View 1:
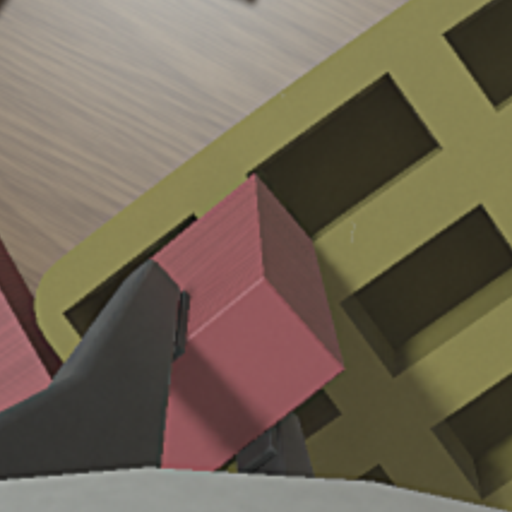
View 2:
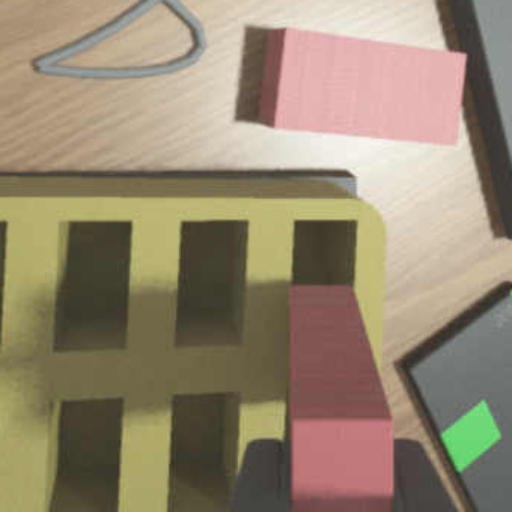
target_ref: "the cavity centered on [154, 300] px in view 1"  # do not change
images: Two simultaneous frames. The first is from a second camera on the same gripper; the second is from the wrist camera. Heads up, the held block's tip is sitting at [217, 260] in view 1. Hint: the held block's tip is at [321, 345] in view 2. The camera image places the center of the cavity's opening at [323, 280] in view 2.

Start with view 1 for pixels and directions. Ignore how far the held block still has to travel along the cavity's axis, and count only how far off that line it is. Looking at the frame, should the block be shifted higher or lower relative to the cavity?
Lower

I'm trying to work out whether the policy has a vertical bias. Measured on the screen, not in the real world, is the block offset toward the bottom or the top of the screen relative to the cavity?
Top

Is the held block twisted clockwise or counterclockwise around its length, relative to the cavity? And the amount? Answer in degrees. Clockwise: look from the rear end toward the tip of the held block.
3 deg counterclockwise

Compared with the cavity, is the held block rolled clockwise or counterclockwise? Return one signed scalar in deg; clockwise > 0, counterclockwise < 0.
-3

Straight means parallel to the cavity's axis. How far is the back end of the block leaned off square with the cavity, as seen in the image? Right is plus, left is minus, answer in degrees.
8°

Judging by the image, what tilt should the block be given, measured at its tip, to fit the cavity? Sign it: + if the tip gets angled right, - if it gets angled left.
8°

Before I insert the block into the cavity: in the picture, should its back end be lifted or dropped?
Lifted

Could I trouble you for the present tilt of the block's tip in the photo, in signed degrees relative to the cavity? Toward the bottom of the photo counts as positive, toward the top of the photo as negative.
-9°

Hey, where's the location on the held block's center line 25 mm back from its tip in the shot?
[215, 302]

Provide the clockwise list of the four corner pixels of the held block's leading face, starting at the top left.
[124, 281], [254, 172], [312, 241], [182, 345]

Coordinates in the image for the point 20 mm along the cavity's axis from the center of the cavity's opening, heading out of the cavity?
[130, 318]

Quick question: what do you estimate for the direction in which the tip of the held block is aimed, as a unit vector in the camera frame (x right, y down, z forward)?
[-0.15, -0.37, 0.92]

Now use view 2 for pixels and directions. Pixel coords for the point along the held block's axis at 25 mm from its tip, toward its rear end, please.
[326, 393]

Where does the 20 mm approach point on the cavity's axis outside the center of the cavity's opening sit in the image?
[345, 307]

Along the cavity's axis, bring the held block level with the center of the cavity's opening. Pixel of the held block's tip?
[316, 338]

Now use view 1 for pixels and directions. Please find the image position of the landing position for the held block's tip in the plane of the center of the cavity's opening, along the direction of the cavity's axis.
[221, 258]
